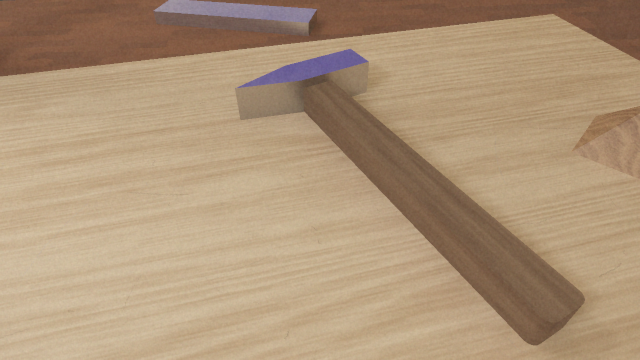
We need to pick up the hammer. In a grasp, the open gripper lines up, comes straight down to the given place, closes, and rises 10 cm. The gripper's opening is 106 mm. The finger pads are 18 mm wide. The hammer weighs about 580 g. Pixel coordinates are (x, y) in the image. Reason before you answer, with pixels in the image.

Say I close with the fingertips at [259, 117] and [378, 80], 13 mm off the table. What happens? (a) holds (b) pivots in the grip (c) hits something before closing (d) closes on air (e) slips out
Way in: clear.
The fingers overlap it by 15 mm from their tips.
Width at the pads: 65 mm
Once gripped, the pads press on it head-on.
Weight: about 580 g
Center of mass: [321, 91], 7 mm horizontally from the middle of where it's gripped
The pads can hold that.
Answer: a
